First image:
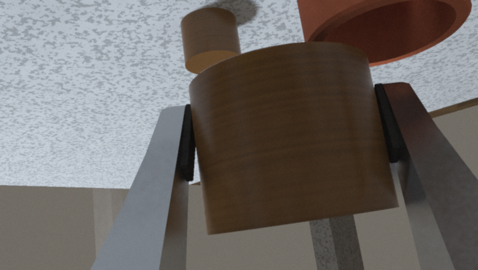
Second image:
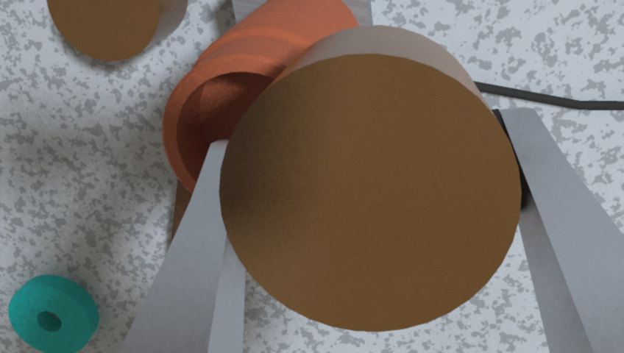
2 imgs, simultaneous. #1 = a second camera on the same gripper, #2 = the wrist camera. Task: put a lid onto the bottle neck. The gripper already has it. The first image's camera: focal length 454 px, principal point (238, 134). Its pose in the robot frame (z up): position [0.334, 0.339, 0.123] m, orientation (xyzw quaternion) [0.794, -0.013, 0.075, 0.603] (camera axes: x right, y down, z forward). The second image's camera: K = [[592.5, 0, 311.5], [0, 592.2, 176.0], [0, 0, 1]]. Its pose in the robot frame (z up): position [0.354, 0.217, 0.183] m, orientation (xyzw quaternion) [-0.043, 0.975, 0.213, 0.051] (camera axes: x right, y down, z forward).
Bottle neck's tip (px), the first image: (385, 36)
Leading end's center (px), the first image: (276, 78)
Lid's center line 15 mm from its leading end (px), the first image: (288, 148)
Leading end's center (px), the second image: (372, 136)
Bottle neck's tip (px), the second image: (247, 143)
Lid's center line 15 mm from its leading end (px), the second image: (369, 165)
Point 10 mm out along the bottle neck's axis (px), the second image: (234, 164)
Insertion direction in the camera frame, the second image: [0.12, -0.41, 0.90]
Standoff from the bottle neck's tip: 5 mm
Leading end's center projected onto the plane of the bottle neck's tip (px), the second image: (373, 127)
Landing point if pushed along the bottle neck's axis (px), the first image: (273, 58)
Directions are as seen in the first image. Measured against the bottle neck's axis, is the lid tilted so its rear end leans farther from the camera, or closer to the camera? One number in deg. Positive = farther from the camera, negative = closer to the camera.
3.9
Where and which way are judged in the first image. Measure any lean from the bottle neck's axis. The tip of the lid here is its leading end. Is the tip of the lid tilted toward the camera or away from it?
toward
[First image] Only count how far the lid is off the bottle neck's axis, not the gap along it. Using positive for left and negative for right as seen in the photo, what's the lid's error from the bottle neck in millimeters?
+23 mm
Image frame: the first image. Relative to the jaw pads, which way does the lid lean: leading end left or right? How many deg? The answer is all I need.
3.8° left
